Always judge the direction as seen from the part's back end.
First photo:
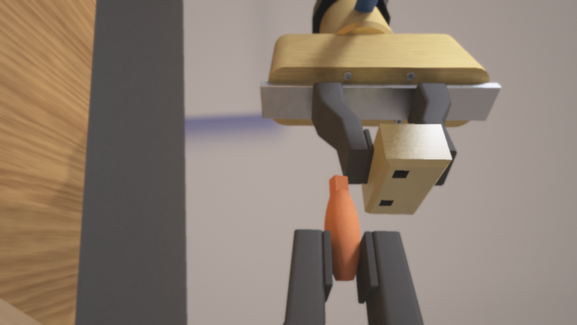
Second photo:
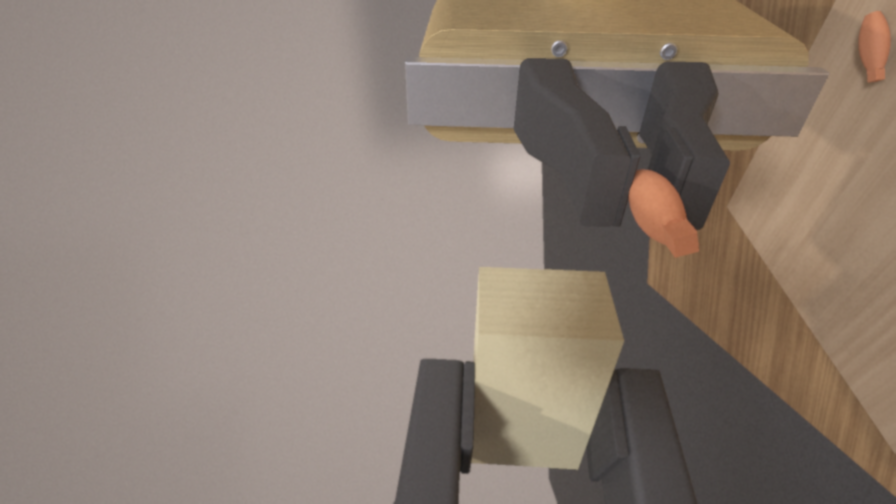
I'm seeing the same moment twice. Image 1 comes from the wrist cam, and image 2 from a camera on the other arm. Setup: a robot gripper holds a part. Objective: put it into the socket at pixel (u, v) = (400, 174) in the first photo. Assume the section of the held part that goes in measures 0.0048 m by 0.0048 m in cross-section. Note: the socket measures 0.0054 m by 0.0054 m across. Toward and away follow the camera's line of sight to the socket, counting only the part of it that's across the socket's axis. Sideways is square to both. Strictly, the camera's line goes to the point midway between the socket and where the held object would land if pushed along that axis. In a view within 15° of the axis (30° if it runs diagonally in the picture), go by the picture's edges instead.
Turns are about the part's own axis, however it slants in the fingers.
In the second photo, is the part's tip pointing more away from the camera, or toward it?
toward

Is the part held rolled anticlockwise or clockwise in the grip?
clockwise
